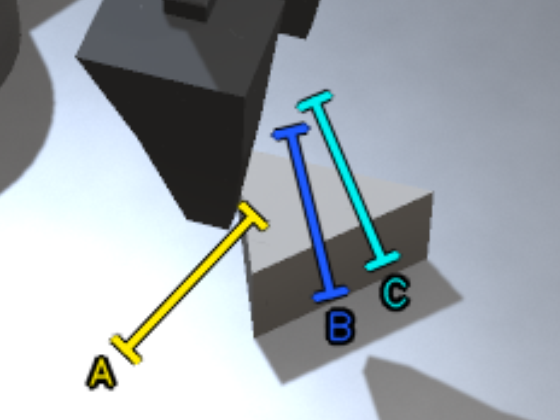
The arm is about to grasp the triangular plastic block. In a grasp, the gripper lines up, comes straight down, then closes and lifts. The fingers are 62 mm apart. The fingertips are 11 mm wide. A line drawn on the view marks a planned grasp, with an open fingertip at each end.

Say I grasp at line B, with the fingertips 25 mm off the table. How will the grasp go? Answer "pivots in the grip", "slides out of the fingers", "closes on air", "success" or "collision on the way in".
success
